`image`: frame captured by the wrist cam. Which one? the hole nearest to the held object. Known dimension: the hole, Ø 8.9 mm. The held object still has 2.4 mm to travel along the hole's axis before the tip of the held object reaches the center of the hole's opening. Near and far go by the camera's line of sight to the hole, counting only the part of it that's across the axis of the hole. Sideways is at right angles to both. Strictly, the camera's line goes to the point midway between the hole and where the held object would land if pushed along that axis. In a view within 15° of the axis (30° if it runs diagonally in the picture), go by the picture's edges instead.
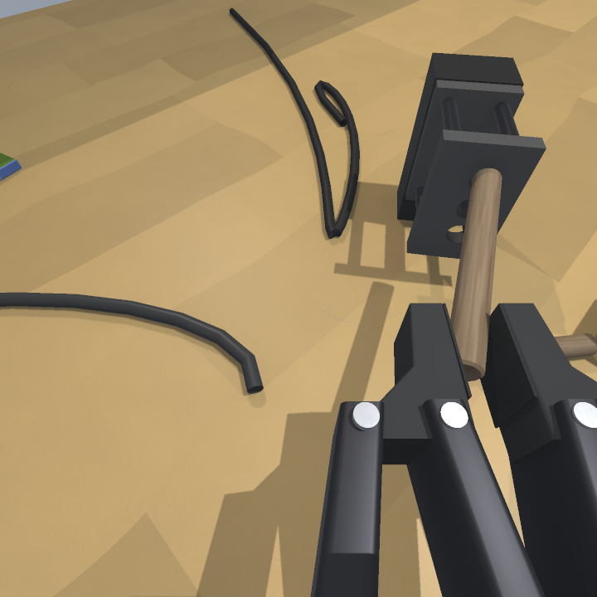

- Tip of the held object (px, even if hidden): (487, 178)
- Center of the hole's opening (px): (483, 180)
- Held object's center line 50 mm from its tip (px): (472, 298)
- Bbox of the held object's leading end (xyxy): [474, 168, 499, 188]
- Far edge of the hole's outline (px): (485, 190)
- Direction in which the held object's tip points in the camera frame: [0.35, -0.76, 0.55]
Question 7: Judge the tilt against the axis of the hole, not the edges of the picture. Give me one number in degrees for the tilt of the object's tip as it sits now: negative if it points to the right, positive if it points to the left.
-9.9°
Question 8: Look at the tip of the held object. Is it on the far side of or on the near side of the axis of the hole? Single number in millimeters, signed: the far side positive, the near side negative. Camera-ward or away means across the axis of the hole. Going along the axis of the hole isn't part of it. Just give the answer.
-2.0
